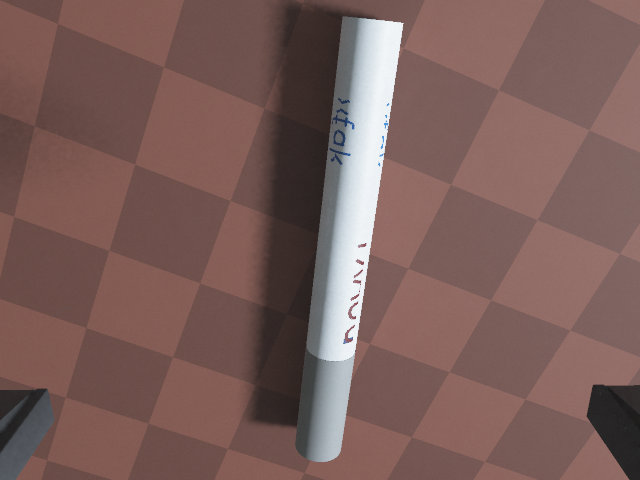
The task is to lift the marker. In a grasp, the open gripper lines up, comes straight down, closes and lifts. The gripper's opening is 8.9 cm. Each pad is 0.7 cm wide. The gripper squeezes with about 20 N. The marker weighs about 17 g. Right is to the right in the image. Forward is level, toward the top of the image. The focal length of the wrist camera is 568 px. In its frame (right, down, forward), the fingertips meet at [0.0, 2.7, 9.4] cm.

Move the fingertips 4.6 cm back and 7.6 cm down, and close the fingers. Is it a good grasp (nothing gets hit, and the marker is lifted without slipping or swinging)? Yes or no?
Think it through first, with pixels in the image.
Open fingertips: [180, 373] and [458, 371]
Their height above the table: 1.4 cm
Way in: clear.
The fingers overlap it by 0.2 cm from their tips.
They meet a corner or a slope.
That's too steep for friction to hold.
Answer: No

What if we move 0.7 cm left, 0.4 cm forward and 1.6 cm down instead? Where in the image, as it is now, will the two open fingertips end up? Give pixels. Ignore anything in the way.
[51, 333] and [518, 330]

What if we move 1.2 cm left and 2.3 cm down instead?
[44, 332] and [481, 329]
